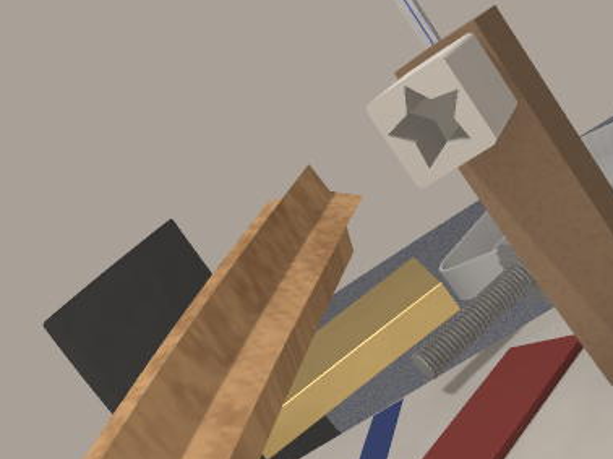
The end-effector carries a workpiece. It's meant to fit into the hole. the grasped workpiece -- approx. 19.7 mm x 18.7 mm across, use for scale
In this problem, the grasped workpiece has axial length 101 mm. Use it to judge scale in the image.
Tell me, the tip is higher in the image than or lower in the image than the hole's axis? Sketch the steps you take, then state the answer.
Tip at (319, 211), hole at (430, 124)
Gap along the axis ≈ 73.8 mm
Pushed straight in, it lands at (411, 116)
Its miss has a component of 8.4 px toward the top of the picture
Scale that way ≈ 3.53 px/mm
Offset = 8.4 / 3.53 = 2.4 mm
Answer: higher
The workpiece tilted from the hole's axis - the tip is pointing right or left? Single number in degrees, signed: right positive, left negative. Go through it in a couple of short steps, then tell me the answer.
Tip at (319, 211)
50 mm back along its center line: (235, 349)
If it were straight, that would be at (206, 336)
The difference has a component of 25.3 px right
At about 5.92 px/mm, that's 25.3 / 5.92 = 4.3 mm
Its rear end leans asin(4.3 / 50) = 5° that way, so its tip points left
Answer: -5
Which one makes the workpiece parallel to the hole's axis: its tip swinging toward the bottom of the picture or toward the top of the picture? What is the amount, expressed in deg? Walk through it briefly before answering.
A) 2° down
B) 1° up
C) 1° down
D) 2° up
Tip at (319, 211)
50 mm back along its center line: (235, 349)
If it were straight, that would be at (206, 336)
The difference has a component of 12.7 px toward the bottom of the picture
At about 6.28 px/mm, that's 12.7 / 6.28 = 2.0 mm
Its rear end leans asin(2.0 / 50) = 2° that way, so its tip points toward the top of the picture
Answer: A
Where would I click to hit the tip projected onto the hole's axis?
(344, 223)
